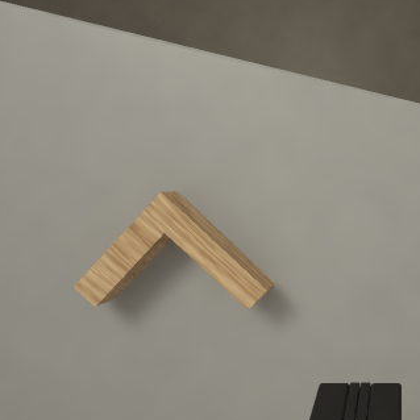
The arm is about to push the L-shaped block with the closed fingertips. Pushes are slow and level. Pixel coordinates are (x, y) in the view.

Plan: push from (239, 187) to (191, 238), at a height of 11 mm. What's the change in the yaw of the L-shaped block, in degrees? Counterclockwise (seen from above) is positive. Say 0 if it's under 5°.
0
